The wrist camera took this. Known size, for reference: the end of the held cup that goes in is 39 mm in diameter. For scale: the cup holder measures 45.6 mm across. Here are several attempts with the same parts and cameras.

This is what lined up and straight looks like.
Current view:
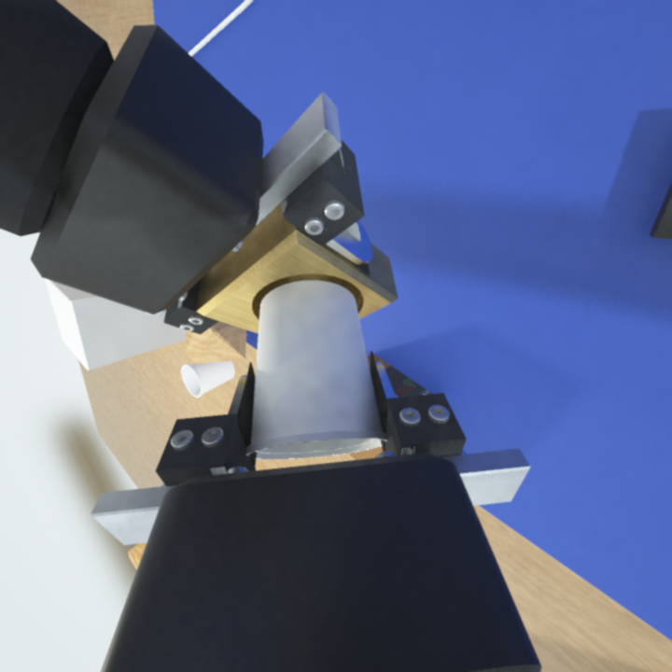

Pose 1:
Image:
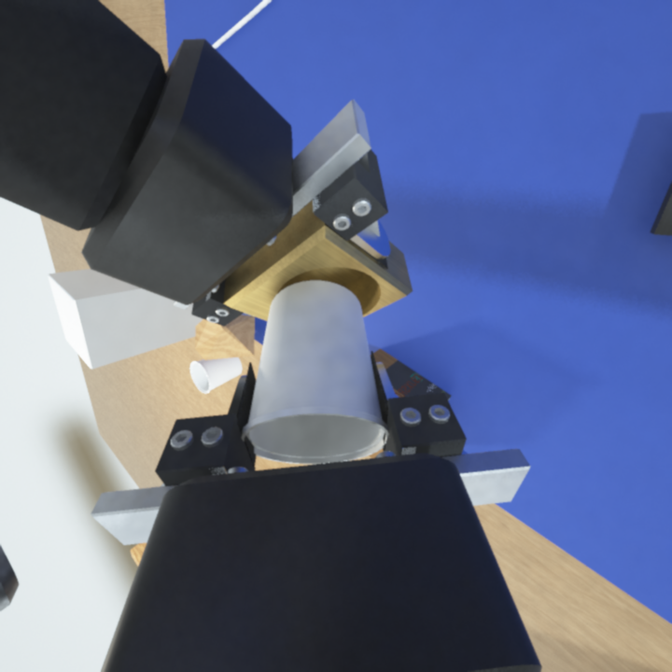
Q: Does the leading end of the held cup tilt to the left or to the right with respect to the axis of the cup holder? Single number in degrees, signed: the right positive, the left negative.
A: 3
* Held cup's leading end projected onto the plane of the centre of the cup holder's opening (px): (315, 302)

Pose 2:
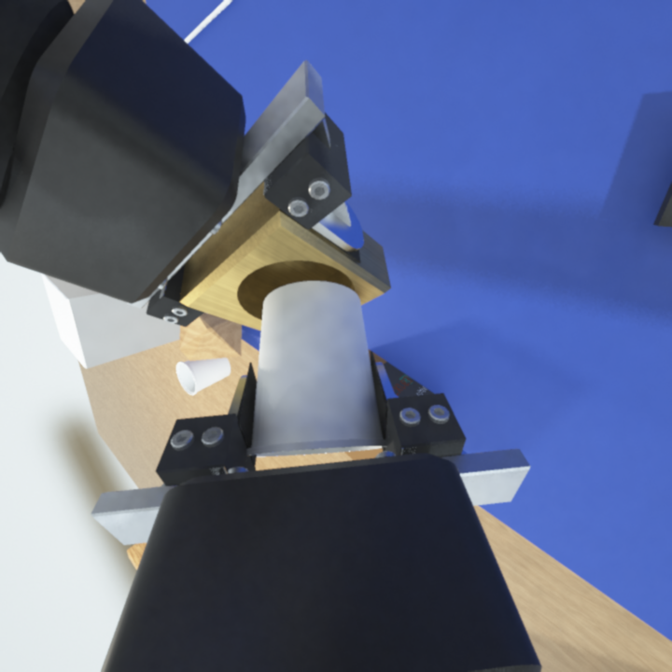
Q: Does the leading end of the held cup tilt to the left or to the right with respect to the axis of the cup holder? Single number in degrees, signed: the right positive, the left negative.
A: 2
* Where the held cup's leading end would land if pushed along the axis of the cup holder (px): (312, 303)
